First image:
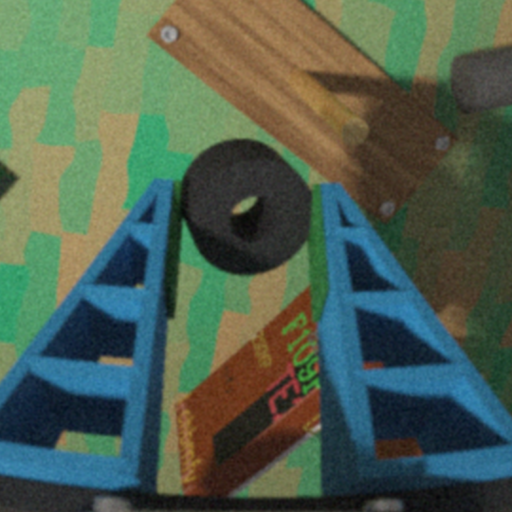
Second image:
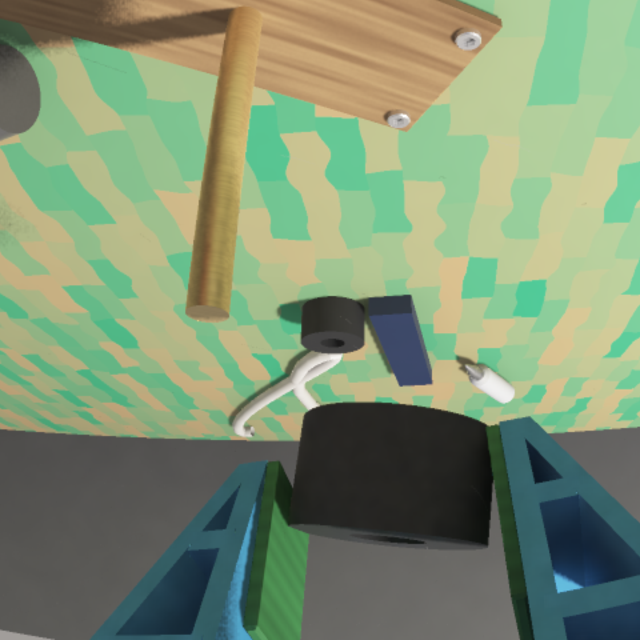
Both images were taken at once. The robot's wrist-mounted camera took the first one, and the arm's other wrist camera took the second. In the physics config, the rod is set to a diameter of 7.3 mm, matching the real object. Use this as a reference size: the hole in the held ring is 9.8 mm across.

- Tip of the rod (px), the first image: [354, 131]
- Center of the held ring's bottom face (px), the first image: [236, 193]
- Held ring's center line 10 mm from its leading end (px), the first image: [247, 210]
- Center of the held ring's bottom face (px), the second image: [399, 427]
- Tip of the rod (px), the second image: [207, 314]
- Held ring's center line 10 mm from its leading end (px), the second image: [391, 502]
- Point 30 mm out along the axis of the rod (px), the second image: [192, 498]
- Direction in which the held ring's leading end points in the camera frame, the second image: [0.11, -0.88, 0.46]
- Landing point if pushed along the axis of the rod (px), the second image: [396, 277]
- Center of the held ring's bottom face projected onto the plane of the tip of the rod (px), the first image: [225, 161]
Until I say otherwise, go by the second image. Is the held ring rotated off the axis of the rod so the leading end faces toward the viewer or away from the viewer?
Toward
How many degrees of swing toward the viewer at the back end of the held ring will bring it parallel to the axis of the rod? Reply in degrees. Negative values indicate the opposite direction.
2
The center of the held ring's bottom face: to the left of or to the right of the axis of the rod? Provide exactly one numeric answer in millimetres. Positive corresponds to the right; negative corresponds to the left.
28.6
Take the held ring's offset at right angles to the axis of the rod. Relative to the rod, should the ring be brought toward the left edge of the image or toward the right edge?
It should be brought toward the left edge.
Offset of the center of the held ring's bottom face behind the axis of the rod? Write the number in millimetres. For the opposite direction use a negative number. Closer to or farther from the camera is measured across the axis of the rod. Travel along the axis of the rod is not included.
-17.3
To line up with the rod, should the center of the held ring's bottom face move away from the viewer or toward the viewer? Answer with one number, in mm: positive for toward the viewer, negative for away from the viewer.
-17.3
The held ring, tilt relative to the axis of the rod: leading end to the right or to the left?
Right
